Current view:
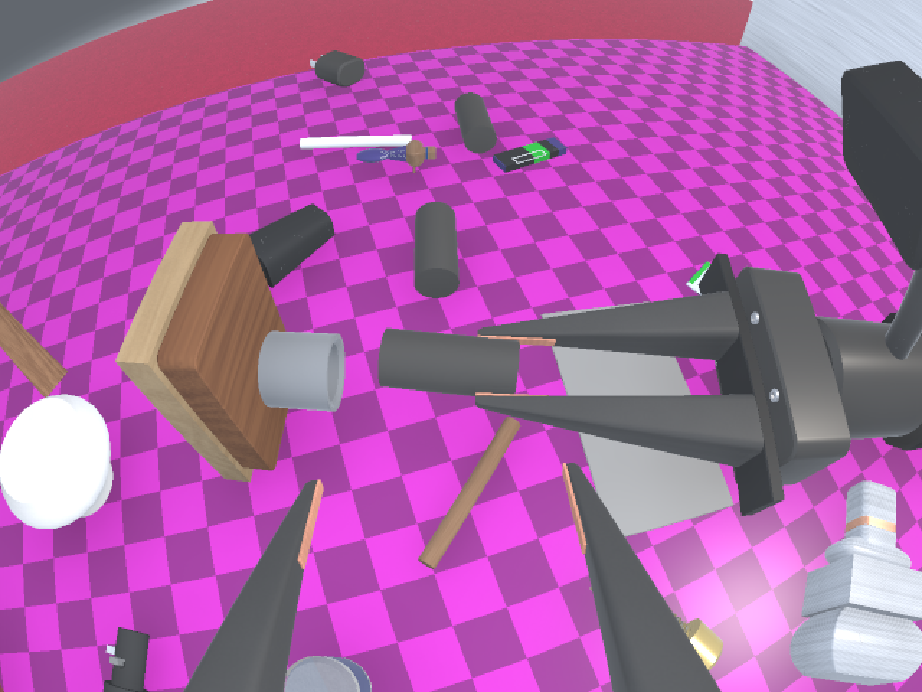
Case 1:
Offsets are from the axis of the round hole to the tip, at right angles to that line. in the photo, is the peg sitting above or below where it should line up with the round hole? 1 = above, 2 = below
1
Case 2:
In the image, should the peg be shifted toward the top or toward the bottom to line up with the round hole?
Toward the bottom
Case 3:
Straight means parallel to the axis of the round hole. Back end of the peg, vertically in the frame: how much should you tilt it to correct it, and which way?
3°, up
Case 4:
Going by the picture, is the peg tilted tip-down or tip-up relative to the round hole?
tip-up
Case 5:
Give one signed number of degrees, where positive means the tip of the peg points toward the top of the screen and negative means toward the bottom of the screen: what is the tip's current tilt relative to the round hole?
3
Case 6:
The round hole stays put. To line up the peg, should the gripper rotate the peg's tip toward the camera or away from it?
Rotate the tip 2° toward the camera.
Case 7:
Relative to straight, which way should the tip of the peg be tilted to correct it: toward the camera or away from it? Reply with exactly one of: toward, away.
toward
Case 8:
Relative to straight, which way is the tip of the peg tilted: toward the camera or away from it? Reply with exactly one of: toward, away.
away
